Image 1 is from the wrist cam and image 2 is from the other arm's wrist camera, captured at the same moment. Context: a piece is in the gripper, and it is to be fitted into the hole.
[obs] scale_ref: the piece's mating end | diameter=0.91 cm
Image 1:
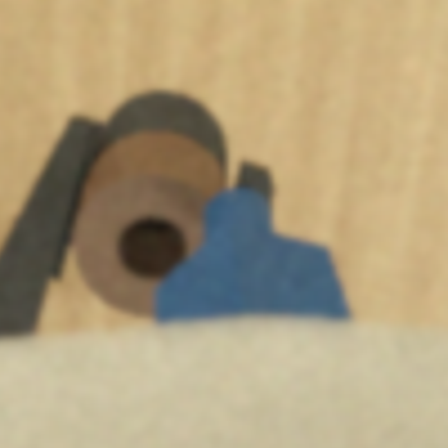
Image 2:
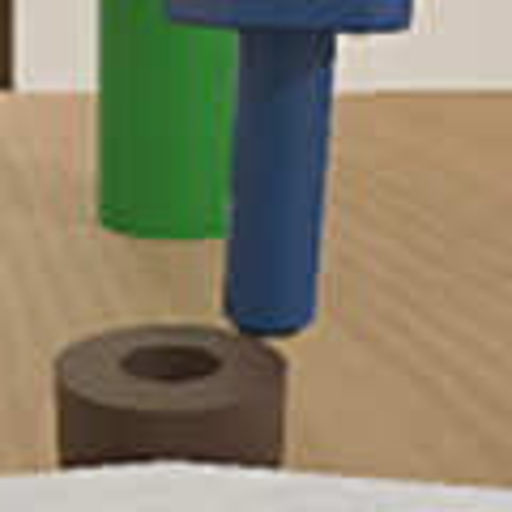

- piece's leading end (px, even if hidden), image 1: [236, 215]
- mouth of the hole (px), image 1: [152, 248]
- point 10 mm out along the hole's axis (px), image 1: [148, 281]
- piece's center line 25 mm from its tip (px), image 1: [250, 296]
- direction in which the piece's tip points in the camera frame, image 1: [-0.09, -0.37, 0.92]
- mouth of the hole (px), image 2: [170, 363]
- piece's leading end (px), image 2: [267, 330]
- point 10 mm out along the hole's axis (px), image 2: [170, 257]
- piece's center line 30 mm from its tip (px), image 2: [288, 10]
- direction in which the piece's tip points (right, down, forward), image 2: [-0.04, 0.95, 0.31]
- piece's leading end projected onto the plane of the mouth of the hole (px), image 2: [267, 333]
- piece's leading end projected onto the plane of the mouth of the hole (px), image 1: [236, 214]

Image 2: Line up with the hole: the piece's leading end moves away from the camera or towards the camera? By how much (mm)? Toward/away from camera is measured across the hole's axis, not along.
towards, 8 mm

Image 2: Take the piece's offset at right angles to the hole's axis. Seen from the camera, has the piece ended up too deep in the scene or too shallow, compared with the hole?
Too deep

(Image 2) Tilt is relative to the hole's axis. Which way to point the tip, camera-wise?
Away from the camera.

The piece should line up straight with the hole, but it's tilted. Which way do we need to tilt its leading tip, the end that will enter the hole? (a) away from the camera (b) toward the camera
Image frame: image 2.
a

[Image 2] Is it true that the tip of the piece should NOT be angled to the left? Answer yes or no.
yes

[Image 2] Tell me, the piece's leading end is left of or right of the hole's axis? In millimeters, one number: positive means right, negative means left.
9

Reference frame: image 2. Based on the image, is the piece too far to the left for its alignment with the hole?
No
